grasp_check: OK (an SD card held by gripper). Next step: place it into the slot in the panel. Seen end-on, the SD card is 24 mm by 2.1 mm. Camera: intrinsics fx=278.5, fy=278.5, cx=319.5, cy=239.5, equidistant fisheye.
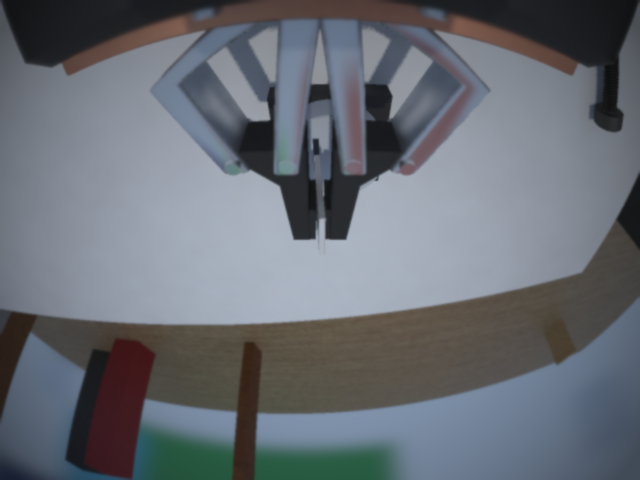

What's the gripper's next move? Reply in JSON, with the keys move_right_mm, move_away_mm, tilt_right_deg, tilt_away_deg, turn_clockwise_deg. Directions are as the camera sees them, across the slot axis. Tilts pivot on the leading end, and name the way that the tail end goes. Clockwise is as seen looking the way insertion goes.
{"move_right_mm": 0.1, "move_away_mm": -0.1, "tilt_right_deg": -2, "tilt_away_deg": 0, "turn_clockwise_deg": -1}

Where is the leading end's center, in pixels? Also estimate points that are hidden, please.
(316, 175)

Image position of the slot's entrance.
(316, 159)

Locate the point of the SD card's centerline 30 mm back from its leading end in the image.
(321, 234)

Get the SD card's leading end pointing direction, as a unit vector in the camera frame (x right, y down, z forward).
[-0.06, -0.85, 0.53]

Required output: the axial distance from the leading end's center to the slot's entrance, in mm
10.4 mm

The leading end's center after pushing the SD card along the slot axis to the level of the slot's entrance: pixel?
(316, 160)

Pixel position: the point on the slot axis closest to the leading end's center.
(317, 175)
